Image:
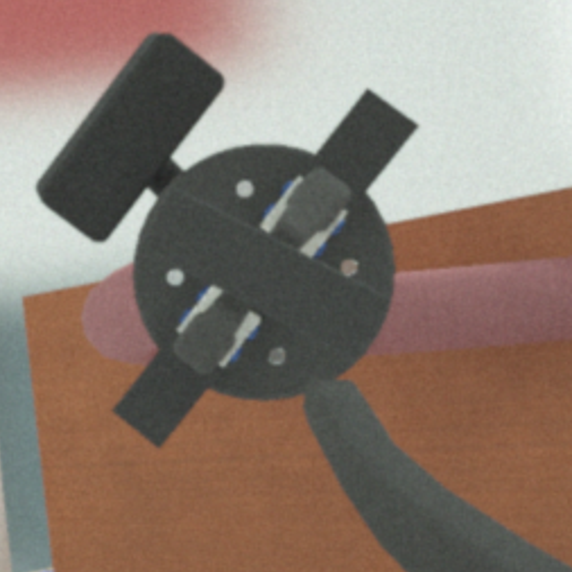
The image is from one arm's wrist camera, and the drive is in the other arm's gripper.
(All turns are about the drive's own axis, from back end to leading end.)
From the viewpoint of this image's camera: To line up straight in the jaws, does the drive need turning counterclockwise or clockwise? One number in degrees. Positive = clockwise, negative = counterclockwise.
+10

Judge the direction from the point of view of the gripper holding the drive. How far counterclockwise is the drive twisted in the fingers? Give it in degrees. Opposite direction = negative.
-10

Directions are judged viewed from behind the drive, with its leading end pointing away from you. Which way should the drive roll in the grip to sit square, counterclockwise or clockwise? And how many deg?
Counterclockwise, 10°

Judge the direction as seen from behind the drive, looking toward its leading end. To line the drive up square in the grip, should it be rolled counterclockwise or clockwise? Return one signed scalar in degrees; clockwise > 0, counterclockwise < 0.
-10
